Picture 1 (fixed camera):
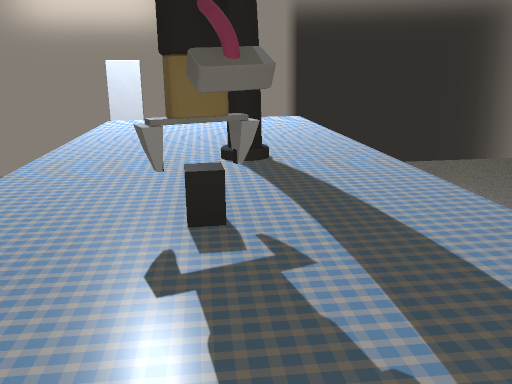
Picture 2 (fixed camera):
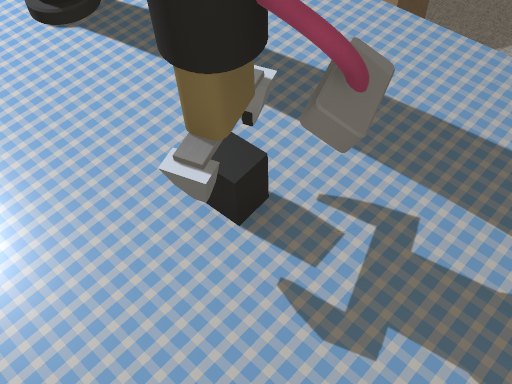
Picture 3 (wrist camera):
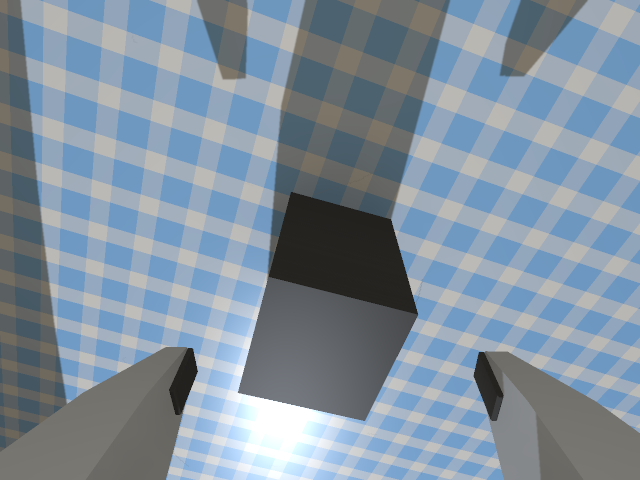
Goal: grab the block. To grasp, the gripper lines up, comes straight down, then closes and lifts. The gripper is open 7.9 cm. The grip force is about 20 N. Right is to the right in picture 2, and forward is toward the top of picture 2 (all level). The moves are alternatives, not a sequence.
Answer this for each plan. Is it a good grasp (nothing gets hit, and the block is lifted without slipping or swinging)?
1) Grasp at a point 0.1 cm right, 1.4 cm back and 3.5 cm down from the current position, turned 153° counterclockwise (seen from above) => Yes
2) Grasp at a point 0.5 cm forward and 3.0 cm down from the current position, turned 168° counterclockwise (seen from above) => Yes
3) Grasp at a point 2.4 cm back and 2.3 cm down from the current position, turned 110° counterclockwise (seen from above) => No
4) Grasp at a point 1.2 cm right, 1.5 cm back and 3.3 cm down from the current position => Yes
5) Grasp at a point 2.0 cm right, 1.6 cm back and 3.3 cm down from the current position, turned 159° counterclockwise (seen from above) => Yes
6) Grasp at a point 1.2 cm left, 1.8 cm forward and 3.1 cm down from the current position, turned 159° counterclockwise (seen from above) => Yes
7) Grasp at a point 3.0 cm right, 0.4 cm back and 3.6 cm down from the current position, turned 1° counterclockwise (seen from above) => Yes
